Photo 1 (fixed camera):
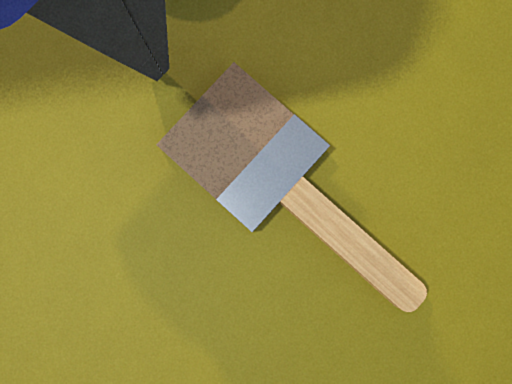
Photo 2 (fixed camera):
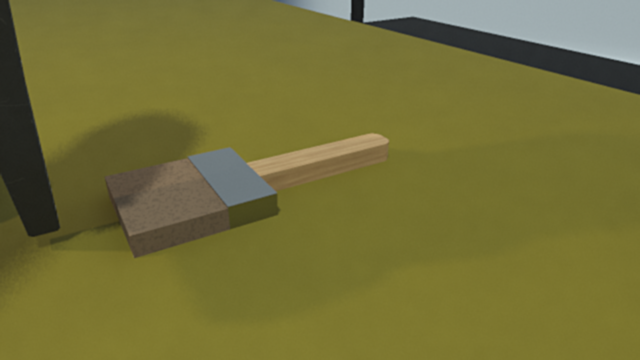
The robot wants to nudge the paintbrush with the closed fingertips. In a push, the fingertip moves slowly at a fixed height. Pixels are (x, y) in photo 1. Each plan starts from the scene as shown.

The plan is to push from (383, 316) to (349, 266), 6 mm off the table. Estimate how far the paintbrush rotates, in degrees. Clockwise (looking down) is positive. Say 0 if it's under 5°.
0

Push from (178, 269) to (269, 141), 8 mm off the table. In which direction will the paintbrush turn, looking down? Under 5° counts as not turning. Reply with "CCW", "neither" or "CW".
CW

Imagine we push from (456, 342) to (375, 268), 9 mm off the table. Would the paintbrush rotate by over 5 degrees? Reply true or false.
false

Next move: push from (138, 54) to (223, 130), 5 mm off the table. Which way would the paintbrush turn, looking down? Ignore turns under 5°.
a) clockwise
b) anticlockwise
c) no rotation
c

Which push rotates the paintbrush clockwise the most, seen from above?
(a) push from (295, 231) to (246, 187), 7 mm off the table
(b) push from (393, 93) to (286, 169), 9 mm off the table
(a)

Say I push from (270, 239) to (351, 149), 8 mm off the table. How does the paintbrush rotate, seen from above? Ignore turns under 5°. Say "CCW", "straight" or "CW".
CCW
